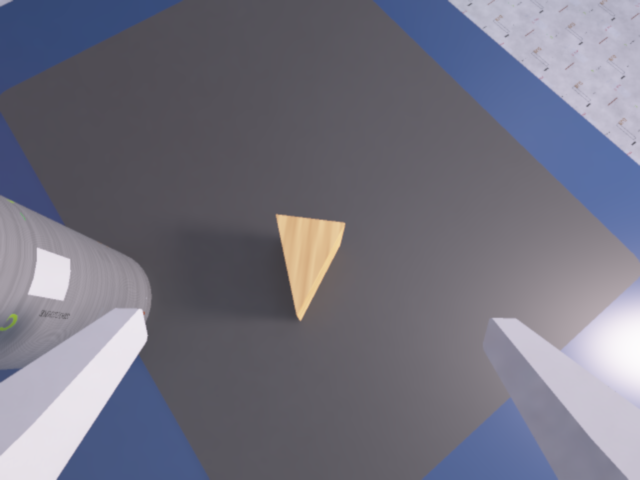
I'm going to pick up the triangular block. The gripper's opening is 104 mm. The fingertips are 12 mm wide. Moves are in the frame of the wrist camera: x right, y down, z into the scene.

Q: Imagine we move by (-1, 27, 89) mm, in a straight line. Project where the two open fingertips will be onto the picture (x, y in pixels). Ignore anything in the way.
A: (222, 333) and (408, 338)

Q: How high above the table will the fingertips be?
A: 9 mm

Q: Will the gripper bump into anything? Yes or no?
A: No
